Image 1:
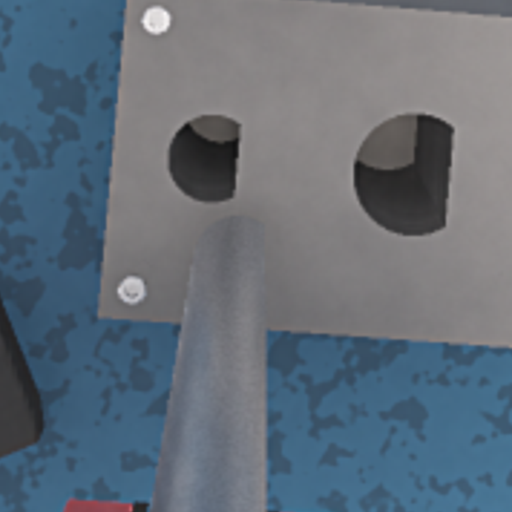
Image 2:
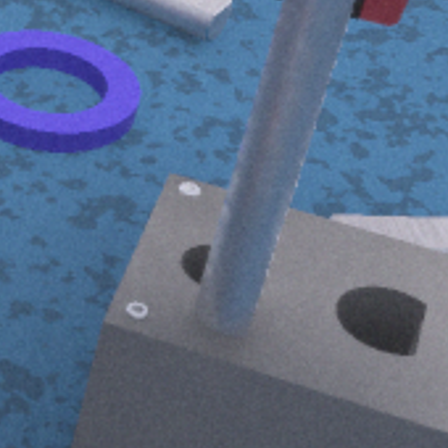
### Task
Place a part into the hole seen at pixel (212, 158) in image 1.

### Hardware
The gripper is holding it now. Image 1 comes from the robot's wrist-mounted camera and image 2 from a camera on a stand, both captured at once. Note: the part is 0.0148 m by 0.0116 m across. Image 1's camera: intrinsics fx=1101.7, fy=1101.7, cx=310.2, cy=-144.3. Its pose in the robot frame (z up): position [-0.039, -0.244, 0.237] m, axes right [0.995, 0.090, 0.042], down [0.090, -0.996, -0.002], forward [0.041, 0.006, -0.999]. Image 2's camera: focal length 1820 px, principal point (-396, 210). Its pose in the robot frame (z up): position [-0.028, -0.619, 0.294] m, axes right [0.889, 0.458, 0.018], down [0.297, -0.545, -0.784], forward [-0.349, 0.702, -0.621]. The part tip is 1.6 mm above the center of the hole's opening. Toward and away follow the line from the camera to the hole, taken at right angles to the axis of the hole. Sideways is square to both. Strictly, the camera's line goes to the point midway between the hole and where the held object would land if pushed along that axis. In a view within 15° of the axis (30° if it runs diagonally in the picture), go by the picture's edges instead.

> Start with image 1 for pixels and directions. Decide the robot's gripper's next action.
Move the part 6.2 mm left and 15.8 mm towards the camera. Then slide it straight in.
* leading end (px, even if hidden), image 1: (237, 257)
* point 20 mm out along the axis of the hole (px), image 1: (205, 194)
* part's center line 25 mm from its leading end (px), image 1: (233, 321)
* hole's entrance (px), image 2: (217, 267)
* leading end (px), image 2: (230, 315)
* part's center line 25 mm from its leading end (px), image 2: (260, 220)
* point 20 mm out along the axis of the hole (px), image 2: (239, 192)
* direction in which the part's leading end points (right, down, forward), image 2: [-0.01, 0.78, 0.63]
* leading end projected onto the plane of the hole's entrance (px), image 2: (229, 320)
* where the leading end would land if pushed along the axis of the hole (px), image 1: (237, 254)
